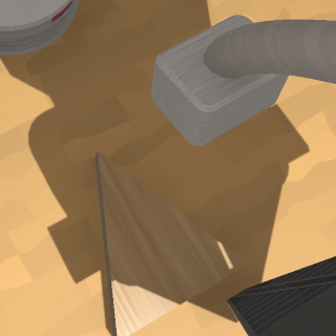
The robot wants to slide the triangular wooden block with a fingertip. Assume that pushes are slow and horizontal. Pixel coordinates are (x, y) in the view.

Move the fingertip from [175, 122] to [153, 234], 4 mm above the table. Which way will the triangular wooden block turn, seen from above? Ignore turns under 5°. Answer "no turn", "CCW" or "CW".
no turn
